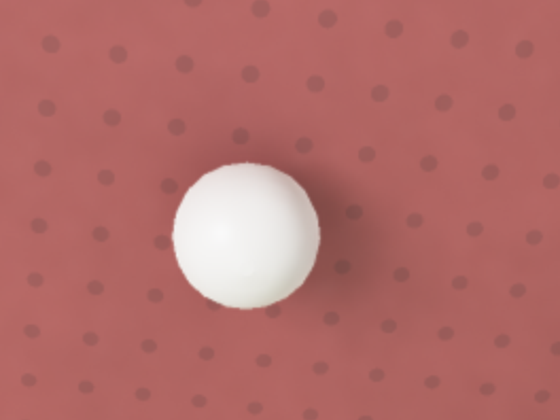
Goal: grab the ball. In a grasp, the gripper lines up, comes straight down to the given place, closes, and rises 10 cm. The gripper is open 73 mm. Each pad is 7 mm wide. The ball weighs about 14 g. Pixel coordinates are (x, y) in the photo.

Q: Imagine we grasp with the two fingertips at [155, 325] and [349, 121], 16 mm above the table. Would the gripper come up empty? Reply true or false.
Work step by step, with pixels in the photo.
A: Way in: clear.
The fingers overlap it by 19 mm from their tips.
Width at the pads: 35 mm
Once gripped, the pads press on it head-on.
Weight: about 14 g
Center of mass: [246, 235], 1 mm horizontally from the middle of where it's gripped
The pads can hold that.
Answer: false
